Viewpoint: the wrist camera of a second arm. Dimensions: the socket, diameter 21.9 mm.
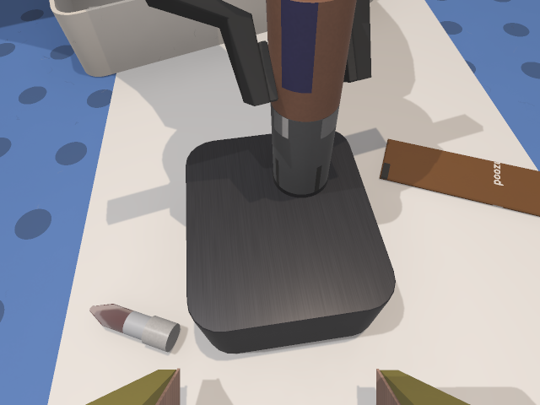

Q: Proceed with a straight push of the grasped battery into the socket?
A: Yes. It's lined up and straight, so slide it straight in.
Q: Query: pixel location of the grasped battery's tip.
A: (300,172)
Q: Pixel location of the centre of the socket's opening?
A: (300,174)
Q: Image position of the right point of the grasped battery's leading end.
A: (328,174)
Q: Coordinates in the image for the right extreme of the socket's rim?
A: (328,176)
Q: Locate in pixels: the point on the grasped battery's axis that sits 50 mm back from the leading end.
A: (307,56)
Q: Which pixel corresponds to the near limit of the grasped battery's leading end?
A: (299,195)
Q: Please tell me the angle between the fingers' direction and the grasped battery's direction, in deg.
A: 35.4°
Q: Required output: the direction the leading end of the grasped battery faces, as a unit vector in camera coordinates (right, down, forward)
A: [0.03, 0.55, 0.83]
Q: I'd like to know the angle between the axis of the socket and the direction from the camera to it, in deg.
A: 37.8°
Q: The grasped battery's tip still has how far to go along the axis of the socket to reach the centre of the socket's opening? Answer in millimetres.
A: 1 mm
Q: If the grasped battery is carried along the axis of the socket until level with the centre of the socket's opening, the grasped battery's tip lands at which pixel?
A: (300,174)
